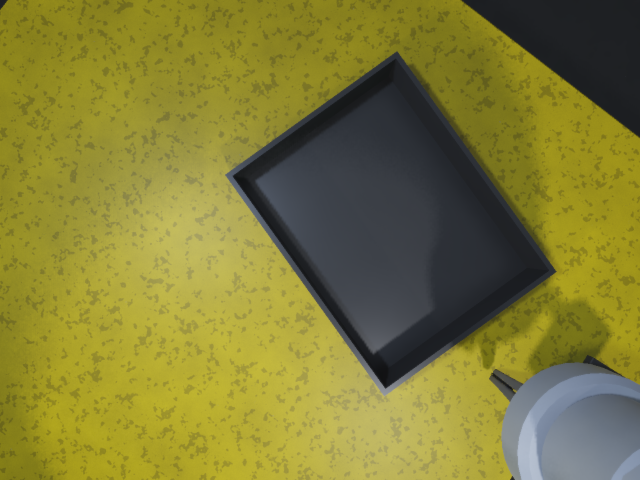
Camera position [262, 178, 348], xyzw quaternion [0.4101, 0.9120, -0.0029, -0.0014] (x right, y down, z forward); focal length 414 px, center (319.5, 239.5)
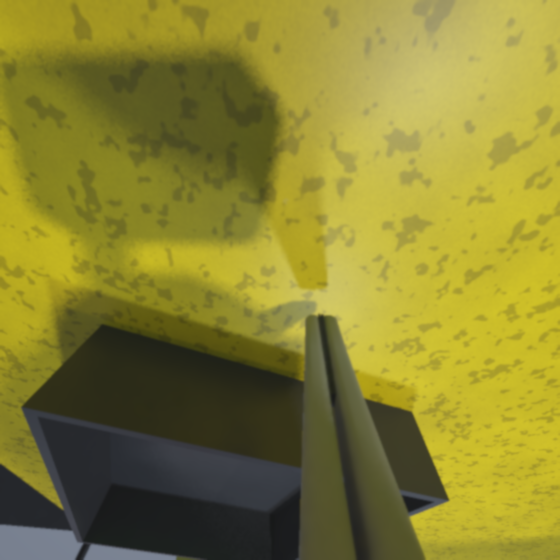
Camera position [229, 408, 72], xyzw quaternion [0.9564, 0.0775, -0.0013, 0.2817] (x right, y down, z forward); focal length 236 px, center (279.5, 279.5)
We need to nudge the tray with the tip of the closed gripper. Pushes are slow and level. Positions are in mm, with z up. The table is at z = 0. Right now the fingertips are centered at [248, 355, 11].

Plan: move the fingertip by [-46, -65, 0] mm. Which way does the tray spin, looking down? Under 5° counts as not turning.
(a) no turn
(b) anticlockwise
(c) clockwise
b

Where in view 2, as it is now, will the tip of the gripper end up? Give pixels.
[194, 405]

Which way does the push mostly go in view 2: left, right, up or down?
left

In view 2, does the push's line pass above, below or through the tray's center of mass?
Above it

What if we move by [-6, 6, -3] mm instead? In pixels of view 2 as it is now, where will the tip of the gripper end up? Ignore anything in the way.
[304, 298]

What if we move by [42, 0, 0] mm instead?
[436, 336]
